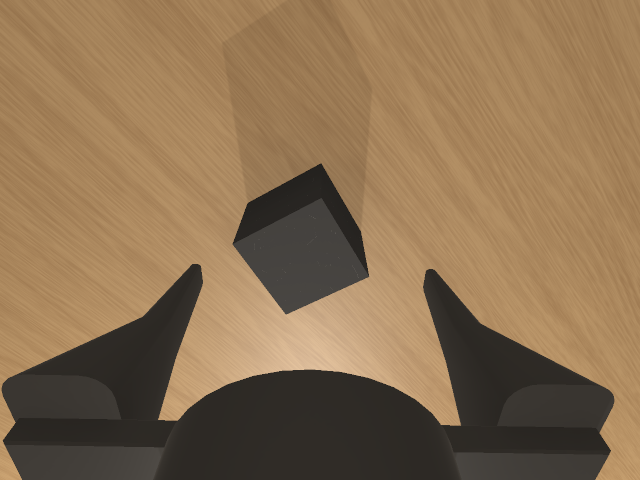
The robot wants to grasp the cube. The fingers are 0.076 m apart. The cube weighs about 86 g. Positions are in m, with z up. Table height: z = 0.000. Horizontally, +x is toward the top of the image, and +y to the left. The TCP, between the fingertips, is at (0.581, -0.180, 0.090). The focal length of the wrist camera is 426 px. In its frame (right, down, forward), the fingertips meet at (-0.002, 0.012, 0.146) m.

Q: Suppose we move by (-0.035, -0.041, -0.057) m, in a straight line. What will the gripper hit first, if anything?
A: The cube

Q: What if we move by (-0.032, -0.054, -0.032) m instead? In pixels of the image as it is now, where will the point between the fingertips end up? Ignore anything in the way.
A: (435, 297)
